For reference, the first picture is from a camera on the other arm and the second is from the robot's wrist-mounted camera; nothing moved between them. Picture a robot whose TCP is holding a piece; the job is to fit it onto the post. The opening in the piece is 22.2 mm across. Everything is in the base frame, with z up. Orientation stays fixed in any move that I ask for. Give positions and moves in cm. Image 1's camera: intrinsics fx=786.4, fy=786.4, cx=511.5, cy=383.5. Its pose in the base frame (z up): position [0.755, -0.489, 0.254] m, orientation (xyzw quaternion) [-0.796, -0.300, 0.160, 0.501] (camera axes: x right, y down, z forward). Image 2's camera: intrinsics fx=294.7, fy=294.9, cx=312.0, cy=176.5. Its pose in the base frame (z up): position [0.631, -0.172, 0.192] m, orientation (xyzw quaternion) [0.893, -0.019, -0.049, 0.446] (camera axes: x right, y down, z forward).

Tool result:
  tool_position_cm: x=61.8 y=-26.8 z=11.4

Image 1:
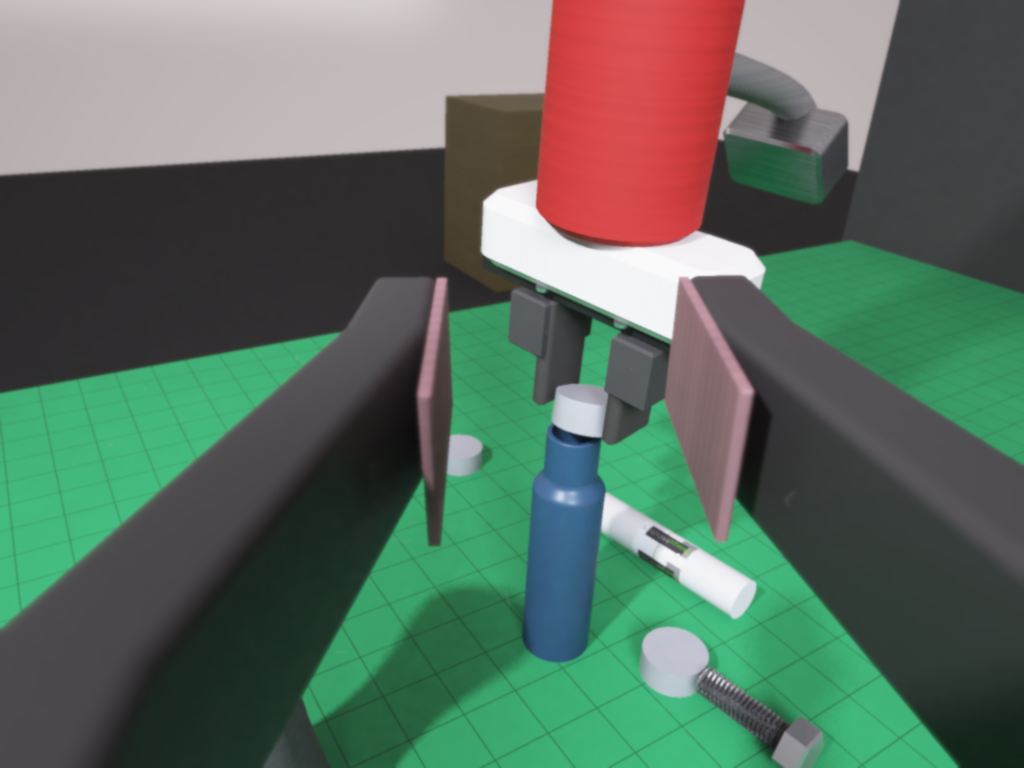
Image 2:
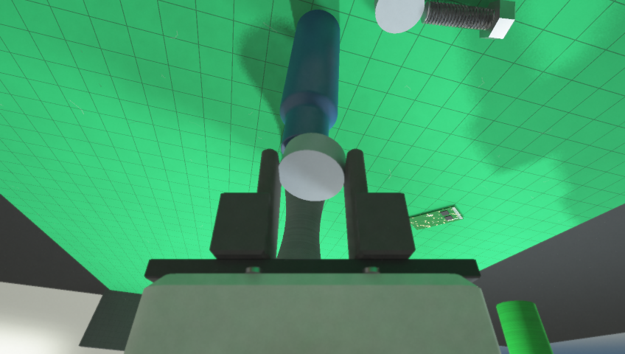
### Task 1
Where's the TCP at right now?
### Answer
x=61.8 y=-26.8 z=11.4

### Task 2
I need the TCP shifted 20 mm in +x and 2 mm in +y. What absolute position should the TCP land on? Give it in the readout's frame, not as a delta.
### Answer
x=63.8 y=-26.6 z=11.4

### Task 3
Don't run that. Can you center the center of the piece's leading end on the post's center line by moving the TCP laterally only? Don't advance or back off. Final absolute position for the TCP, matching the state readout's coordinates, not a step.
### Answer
x=61.3 y=-26.8 z=11.4
